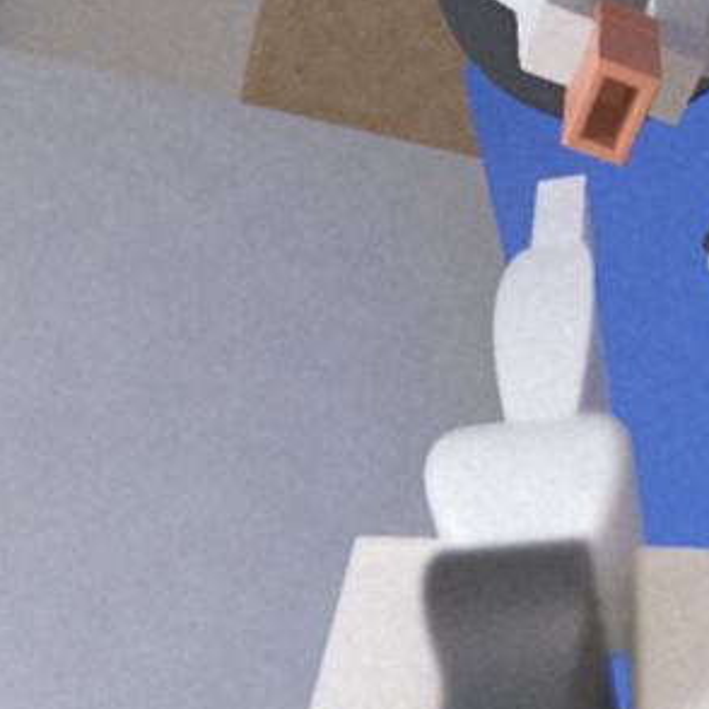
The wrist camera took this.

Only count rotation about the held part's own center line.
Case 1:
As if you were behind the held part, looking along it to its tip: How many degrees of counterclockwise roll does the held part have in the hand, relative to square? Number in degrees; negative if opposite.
11
